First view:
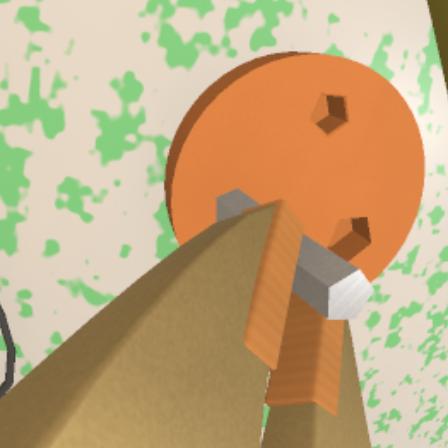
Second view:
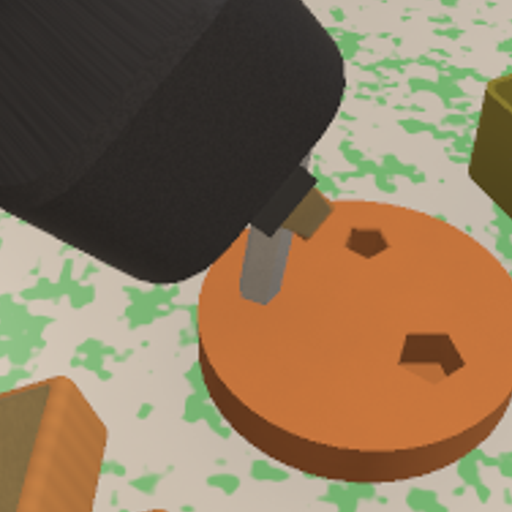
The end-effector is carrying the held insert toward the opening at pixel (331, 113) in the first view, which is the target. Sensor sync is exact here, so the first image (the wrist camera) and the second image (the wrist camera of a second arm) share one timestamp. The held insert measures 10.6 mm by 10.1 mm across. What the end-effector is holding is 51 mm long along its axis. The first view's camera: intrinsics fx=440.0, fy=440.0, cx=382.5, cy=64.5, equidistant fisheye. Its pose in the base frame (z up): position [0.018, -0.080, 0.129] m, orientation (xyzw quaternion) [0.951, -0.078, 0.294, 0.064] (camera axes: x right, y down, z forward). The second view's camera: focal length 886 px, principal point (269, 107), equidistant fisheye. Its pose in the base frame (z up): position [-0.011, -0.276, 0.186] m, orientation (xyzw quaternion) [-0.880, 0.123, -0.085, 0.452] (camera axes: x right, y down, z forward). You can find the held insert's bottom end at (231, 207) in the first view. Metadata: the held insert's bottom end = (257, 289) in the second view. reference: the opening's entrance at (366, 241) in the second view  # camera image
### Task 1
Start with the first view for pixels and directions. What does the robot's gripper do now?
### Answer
Tilt the held insert's rear end 7° to the left, pivoting on its leading end. Twist it 21° clockwise, as seen from its rear end. Move the held insert 34.3 mm to the right and 20.7 mm toward the top of the picture. Then slide it straight in.
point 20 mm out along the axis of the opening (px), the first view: (367, 126)
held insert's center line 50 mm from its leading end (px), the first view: (345, 294)
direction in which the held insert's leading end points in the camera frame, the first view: [-0.66, -0.05, 0.75]
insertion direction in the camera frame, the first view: [-0.57, -0.08, 0.82]
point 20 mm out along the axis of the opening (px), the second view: (374, 187)
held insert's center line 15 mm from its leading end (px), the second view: (267, 246)
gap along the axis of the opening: 6.9 mm
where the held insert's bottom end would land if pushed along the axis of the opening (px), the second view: (257, 307)
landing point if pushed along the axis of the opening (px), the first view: (224, 198)
